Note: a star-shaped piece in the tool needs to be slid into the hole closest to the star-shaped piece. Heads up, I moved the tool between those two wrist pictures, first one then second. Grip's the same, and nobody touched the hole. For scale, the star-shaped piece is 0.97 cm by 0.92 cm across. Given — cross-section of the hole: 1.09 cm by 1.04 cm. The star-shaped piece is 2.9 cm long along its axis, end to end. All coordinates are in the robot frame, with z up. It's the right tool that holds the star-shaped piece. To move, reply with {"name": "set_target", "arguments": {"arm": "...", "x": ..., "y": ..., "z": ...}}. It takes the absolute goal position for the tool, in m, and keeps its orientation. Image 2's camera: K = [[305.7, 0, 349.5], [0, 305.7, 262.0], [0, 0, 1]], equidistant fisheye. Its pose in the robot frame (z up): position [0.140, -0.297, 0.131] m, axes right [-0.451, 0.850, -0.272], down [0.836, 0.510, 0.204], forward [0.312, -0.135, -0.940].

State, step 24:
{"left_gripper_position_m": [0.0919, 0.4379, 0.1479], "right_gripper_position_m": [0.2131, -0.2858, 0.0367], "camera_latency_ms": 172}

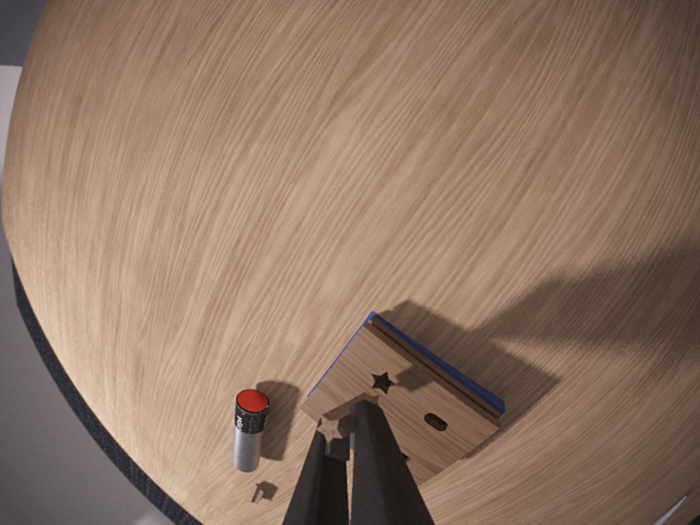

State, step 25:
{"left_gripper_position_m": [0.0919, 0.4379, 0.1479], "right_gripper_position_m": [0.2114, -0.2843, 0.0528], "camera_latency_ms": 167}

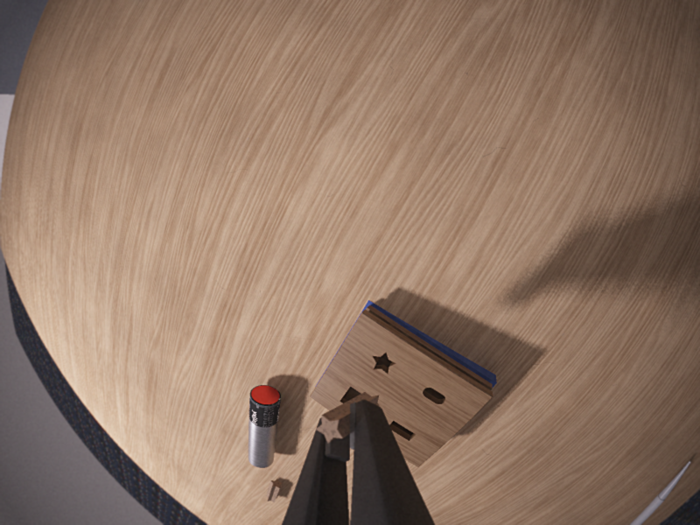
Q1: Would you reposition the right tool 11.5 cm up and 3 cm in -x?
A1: {"name": "set_target", "arguments": {"arm": "right", "x": 0.1814, "y": -0.2843, "z": 0.1678}}
